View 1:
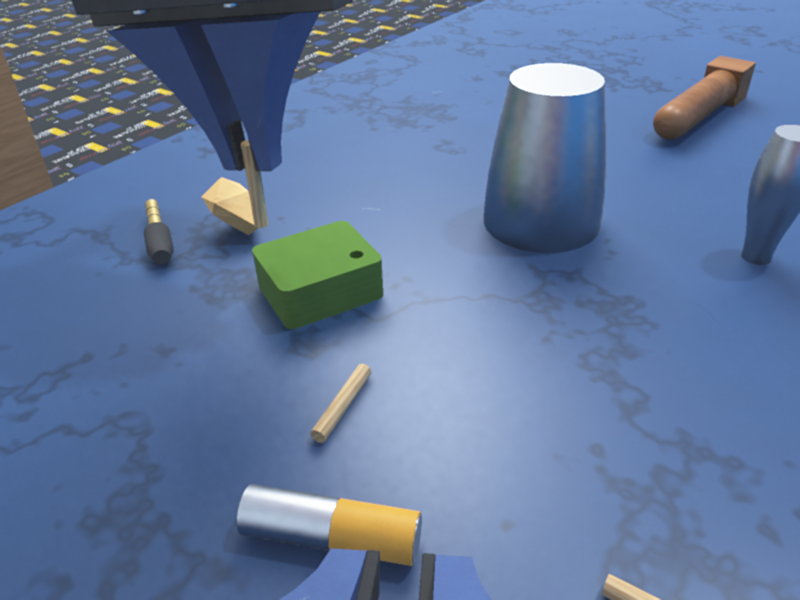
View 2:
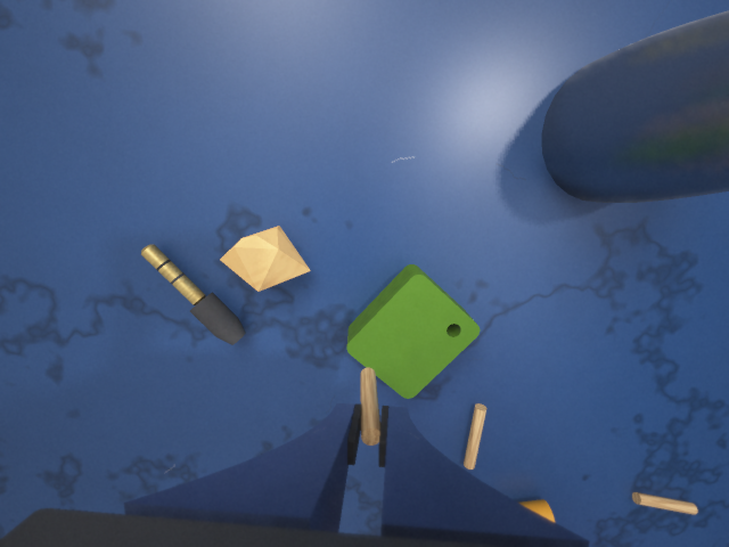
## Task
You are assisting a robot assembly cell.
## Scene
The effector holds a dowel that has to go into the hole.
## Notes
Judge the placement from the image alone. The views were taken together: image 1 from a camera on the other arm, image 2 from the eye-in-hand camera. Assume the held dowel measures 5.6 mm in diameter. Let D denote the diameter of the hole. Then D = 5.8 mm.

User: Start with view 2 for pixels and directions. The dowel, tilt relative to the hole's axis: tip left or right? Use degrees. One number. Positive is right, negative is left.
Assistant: -1

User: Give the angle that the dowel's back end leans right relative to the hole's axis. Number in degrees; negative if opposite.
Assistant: 1

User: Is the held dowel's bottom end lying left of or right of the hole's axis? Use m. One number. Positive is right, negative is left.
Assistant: -0.037

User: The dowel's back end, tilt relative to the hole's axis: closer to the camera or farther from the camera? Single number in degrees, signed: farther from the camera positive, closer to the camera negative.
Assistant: -2
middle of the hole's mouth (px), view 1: [356, 254]
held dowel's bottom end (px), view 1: [261, 224]
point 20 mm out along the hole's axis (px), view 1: [353, 211]
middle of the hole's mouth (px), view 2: [453, 330]
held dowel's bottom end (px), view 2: [368, 374]
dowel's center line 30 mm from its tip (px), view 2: [370, 426]
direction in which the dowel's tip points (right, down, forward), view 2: [-0.04, -0.22, 0.97]
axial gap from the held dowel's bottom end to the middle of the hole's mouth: 0.015 m
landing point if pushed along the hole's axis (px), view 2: [367, 355]
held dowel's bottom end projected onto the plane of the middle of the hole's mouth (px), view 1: [266, 255]

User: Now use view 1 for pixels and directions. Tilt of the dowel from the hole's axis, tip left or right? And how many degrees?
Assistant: left, 1°
